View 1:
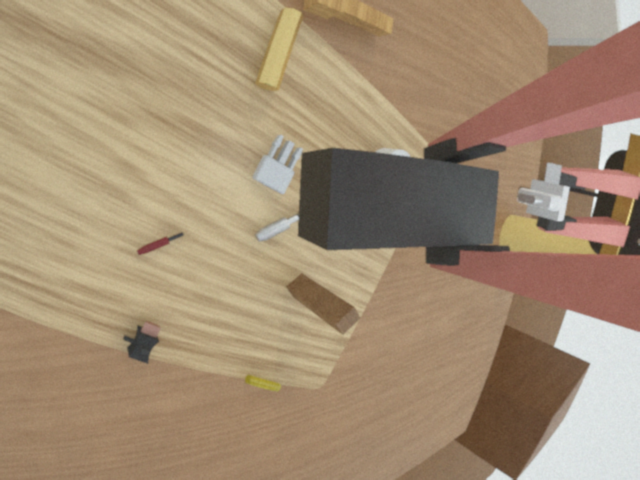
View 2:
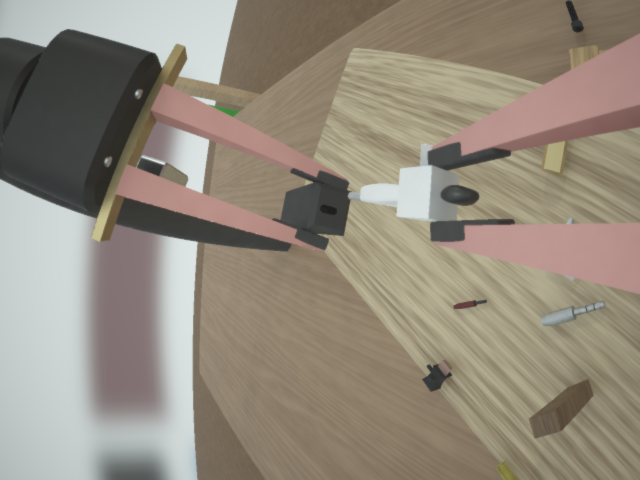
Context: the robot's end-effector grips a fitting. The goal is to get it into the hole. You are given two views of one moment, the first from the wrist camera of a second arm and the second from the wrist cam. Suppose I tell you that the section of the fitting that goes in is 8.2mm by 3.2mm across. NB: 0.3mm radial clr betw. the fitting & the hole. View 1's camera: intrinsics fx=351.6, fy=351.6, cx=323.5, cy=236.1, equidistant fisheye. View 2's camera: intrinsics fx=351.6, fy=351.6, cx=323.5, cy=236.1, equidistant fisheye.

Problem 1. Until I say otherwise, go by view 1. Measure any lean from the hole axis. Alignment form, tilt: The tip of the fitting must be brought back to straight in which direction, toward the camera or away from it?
The tip must be brought back 16° away from the camera.
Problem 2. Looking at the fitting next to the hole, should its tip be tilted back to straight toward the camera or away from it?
Its tip should be tilted back away from the camera.
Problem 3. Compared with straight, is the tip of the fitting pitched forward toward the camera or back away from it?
The tip is pitched forward toward the camera.
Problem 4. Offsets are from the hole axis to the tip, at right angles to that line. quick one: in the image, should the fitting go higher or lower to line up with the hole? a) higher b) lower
b
